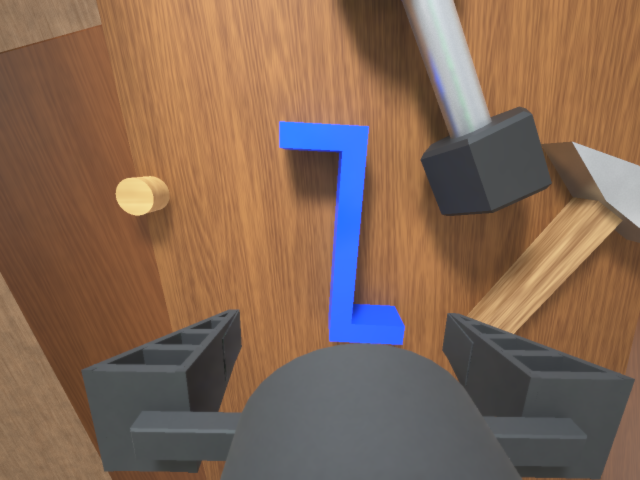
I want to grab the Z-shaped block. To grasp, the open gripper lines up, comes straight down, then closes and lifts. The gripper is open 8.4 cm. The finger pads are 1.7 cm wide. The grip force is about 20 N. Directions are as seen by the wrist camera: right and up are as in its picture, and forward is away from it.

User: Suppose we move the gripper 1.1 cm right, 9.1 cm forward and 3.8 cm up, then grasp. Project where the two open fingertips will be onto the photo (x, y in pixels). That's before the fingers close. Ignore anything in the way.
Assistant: [289, 237] and [406, 239]

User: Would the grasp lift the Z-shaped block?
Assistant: Yes
